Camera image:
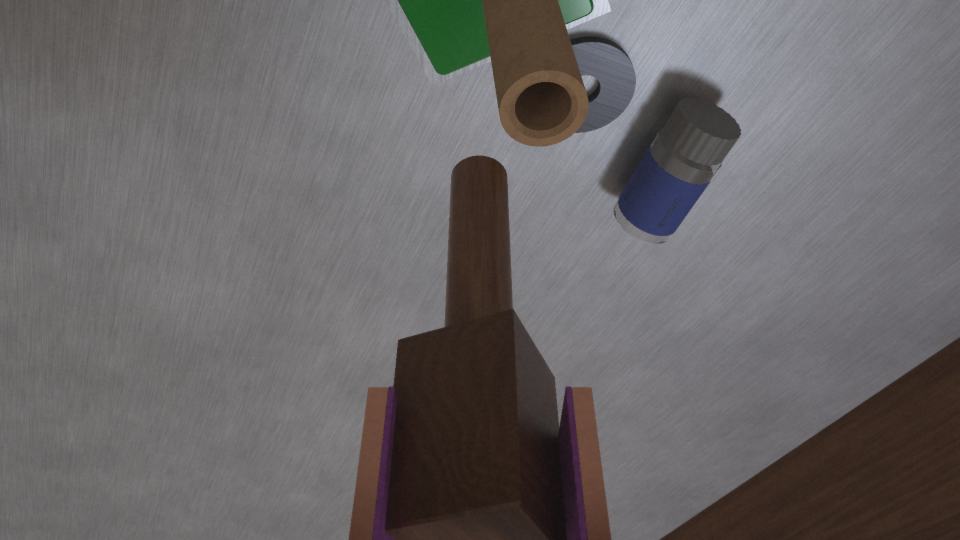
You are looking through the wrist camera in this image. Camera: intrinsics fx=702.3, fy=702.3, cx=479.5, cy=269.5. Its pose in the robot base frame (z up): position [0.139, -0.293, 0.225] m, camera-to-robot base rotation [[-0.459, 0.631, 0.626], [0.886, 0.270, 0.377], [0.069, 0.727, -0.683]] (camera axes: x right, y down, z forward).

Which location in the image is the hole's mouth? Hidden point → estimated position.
(543, 110)
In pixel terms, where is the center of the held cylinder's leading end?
(479, 174)
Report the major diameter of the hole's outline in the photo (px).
58 px
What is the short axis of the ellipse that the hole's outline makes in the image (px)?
47 px
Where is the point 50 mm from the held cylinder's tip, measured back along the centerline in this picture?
(479, 340)
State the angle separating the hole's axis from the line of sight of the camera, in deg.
35 degrees
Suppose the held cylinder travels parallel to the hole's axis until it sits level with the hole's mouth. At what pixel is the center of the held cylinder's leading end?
(476, 144)
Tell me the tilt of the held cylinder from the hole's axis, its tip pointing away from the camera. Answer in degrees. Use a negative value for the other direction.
1
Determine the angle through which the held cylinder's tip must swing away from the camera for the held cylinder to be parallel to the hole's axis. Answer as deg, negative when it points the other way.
-1
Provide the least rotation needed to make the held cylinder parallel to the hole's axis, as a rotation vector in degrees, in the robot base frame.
[-4, -2, 0]
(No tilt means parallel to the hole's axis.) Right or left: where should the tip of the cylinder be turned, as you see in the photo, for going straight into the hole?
left
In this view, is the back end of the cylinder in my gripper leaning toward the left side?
Yes
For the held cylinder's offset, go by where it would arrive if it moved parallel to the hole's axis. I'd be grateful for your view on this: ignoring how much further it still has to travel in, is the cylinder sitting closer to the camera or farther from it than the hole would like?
farther
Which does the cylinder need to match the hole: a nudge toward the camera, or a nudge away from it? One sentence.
It needs a nudge toward the camera.
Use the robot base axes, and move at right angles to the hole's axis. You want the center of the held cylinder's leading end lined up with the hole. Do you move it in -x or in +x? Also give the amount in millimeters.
-x, 16.0 mm
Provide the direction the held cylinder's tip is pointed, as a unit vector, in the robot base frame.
[-0.03, 0.06, -1.00]
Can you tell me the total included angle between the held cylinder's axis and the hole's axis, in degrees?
4 degrees
